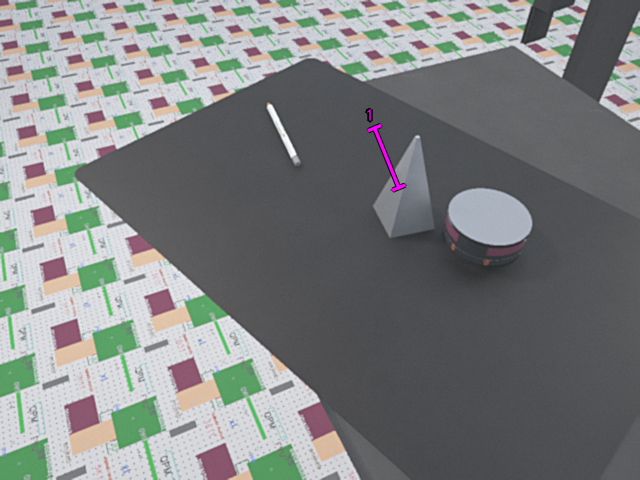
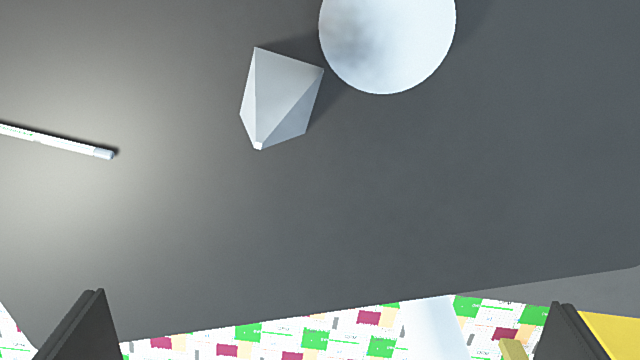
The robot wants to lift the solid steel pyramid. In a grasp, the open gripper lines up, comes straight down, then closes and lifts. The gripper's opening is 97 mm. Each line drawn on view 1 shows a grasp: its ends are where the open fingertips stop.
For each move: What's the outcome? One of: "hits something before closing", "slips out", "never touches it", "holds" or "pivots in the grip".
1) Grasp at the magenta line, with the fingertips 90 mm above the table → never touches it
